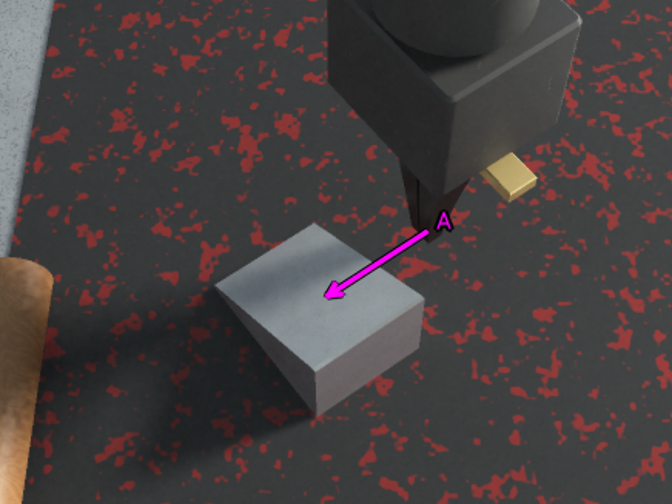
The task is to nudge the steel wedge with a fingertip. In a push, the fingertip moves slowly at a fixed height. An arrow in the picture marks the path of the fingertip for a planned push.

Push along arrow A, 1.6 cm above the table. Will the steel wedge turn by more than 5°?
Yes
